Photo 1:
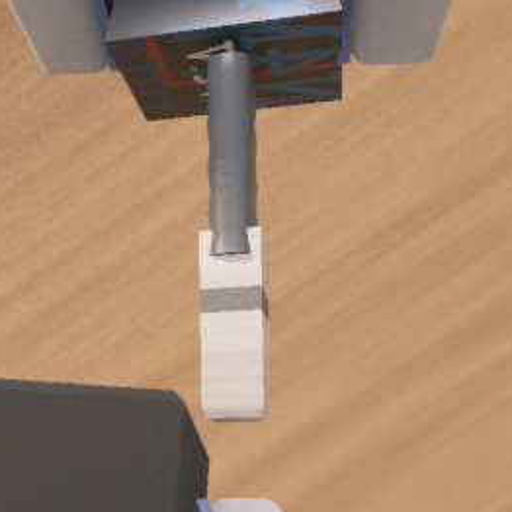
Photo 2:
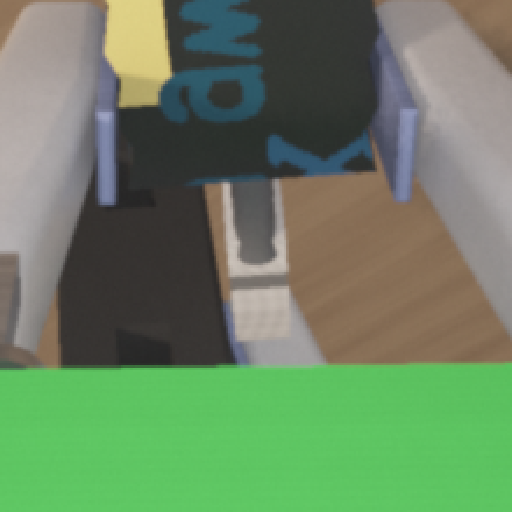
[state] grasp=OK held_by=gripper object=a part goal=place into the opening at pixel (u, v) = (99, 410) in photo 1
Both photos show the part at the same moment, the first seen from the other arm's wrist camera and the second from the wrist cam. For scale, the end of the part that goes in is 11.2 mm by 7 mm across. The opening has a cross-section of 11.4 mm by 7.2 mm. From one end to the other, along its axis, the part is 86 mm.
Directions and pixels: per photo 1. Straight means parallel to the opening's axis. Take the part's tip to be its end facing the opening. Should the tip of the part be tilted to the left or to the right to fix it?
The tip should be tilted to the left.
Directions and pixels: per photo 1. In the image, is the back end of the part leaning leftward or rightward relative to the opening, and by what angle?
Leftward, 6°
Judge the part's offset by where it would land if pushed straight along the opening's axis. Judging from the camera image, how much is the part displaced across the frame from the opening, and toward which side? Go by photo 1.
16.1 mm toward the right
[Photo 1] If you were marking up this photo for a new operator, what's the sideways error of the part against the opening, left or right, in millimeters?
Right, 16.1 mm
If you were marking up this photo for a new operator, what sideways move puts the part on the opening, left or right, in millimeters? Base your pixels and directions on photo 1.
Left, 16.1 mm
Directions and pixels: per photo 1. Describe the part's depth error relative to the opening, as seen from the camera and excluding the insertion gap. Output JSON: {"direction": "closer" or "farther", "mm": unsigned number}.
{"direction": "farther", "mm": 5.0}
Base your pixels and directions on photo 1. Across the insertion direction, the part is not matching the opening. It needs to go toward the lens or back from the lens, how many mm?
Toward the lens, 5.0 mm.
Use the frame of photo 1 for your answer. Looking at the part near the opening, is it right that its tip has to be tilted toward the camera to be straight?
Yes
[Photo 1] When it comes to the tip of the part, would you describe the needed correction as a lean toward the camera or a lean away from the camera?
Toward
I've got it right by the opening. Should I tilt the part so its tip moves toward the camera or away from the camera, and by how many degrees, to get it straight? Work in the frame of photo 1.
Tip toward the camera, 2°
